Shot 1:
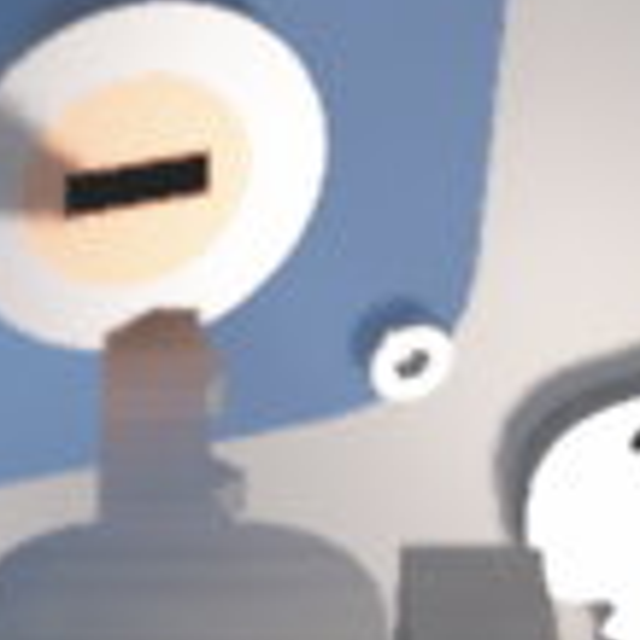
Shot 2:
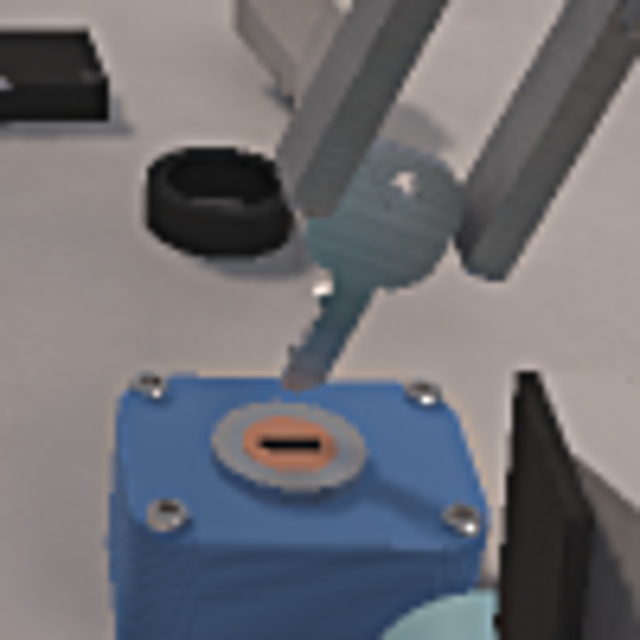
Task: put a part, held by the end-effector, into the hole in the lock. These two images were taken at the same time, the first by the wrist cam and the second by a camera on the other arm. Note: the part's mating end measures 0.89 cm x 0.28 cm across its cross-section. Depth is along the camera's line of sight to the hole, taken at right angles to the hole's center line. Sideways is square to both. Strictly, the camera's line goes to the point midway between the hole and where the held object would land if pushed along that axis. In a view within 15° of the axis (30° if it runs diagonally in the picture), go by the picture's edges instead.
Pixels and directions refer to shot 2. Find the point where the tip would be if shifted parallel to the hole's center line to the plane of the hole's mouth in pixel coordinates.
(283, 423)
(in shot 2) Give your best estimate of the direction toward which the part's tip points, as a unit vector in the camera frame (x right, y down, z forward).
[-0.42, 0.74, 0.52]
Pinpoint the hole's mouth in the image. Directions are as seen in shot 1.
(138, 183)
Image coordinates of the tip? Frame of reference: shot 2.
(288, 385)
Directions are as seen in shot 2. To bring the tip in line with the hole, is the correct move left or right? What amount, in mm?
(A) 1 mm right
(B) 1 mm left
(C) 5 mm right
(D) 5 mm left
A
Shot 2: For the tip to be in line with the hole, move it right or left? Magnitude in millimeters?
1 mm right
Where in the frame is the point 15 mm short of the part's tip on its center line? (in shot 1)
(177, 474)
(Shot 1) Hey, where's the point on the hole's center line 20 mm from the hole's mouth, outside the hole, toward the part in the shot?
(252, 366)
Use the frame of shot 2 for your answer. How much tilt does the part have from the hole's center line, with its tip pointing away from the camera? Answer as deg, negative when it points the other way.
-4
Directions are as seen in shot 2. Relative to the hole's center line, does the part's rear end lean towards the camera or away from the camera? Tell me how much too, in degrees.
4 degrees away
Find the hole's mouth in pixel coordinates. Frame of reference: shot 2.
(289, 444)
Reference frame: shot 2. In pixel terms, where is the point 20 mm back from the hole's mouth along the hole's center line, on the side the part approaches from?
(304, 333)
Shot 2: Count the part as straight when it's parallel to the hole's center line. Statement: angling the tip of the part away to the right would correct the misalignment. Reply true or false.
true
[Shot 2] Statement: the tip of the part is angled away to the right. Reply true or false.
false
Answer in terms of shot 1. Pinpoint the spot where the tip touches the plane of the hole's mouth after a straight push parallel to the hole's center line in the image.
(142, 263)
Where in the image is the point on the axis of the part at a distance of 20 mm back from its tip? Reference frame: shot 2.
(346, 281)
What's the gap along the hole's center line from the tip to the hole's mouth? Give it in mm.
7 mm
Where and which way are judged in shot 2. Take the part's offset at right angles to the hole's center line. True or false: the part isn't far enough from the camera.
False
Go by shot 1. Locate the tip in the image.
(178, 323)
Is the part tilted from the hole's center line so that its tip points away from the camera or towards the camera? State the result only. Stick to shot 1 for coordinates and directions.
Away
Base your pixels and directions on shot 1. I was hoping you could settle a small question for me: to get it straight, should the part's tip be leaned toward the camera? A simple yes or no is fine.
Yes
